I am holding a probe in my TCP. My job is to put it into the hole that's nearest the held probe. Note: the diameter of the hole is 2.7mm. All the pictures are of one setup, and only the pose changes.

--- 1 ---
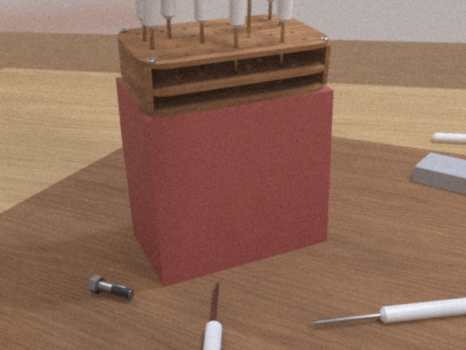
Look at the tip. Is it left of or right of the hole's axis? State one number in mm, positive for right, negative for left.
0.0
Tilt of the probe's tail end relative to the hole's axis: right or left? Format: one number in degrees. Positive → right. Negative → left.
0
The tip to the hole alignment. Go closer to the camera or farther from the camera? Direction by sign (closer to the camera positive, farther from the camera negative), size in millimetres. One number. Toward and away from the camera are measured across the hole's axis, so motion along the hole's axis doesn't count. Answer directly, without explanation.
0.0
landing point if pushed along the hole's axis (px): [248, 37]

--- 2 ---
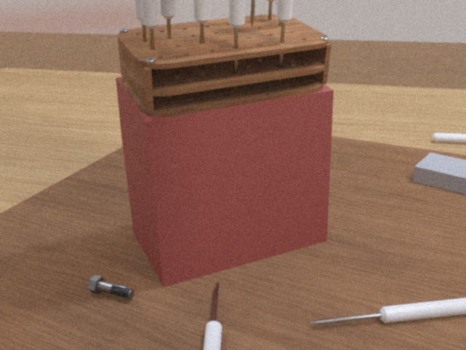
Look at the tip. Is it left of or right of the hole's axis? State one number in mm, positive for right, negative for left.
+1.8
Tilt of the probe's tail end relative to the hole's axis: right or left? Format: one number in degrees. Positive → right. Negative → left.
+1
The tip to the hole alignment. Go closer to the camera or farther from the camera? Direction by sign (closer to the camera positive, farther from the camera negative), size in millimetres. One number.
-2.8
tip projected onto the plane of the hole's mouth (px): [251, 38]

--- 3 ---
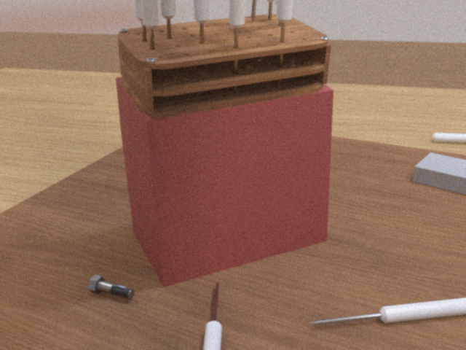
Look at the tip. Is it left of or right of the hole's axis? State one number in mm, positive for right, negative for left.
+2.1
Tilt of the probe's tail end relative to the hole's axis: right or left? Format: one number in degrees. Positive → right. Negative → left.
+3
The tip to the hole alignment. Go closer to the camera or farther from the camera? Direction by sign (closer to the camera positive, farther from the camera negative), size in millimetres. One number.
-1.2
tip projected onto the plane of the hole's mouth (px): [252, 38]

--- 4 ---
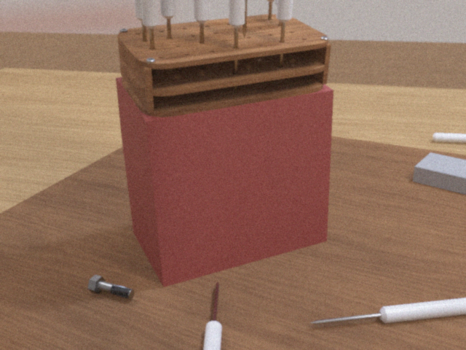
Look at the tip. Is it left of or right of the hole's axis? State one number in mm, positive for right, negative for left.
-2.3
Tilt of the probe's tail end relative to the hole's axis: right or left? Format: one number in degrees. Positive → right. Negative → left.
0
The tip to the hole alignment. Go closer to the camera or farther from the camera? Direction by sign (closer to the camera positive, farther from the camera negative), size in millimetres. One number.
-2.2
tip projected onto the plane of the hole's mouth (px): [244, 38]

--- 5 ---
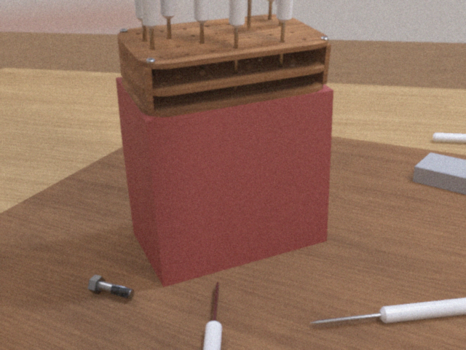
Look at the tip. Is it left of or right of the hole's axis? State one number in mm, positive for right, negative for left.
0.0
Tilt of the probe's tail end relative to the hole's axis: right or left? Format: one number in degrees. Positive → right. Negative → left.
0
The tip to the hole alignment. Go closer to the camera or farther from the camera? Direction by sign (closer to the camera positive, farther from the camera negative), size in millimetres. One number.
-0.1
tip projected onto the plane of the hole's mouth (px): [248, 37]

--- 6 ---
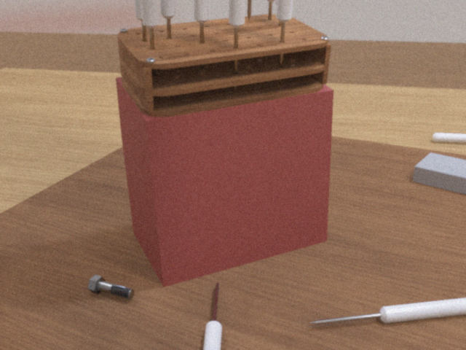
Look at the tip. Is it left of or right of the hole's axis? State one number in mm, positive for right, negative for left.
0.0
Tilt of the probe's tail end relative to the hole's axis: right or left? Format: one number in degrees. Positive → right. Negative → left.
0
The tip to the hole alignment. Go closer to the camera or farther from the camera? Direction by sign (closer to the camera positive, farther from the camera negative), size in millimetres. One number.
-0.1
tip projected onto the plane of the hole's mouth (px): [248, 37]

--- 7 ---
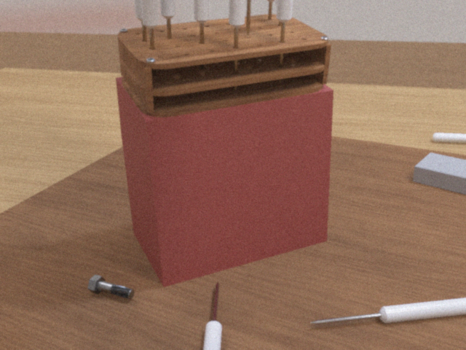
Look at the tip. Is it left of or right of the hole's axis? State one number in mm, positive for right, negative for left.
-0.4
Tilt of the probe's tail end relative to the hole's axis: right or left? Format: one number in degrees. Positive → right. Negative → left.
0
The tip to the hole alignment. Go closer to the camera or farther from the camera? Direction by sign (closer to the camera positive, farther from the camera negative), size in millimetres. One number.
+1.1
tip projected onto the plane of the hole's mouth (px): [247, 36]

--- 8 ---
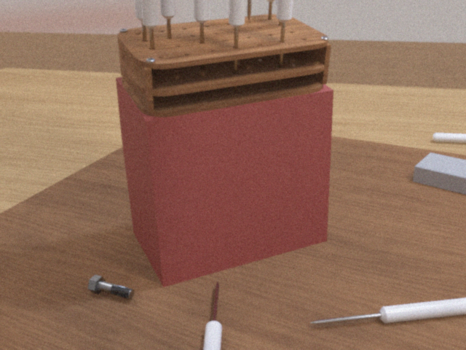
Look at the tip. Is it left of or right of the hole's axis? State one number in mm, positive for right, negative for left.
-0.1
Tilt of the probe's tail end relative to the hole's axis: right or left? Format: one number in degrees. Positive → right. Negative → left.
0
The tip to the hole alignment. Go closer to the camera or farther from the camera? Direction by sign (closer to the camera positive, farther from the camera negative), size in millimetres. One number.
-0.1
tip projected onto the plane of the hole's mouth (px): [248, 37]
